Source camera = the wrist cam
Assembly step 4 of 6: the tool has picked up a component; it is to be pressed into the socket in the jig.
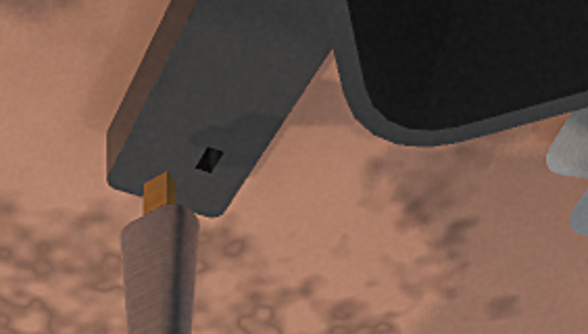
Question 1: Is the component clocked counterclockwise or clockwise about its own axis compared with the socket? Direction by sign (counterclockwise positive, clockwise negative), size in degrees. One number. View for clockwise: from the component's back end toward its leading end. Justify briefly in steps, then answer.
Across its leading end, its midline runs from (148, 188) to (171, 175)
Matched to the socket, that would run from (154, 192) to (165, 172)
So it's rolled about 31° clockwise
Answer: -31

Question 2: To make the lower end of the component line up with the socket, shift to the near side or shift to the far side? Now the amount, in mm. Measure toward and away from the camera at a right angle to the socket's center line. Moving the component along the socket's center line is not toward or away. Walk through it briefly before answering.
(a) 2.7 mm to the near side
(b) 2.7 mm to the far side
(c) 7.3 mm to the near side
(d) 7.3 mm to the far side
Leading end at (159, 182), socket at (209, 160)
Gap along the axis ≈ 12.8 mm
Pushed straight in, it lands at (157, 131)
Its miss has a component of 32.8 px to the near side
Scale that way ≈ 4.48 px/mm
Offset = 32.8 / 4.48 = 7.3 mm
Answer: d

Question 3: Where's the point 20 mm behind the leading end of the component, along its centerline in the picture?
(159, 269)

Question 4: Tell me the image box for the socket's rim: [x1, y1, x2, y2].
[194, 146, 224, 173]

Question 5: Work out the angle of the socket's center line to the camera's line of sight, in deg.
41°

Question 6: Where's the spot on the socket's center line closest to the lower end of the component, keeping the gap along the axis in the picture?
(214, 210)

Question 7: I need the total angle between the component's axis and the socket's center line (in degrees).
2°
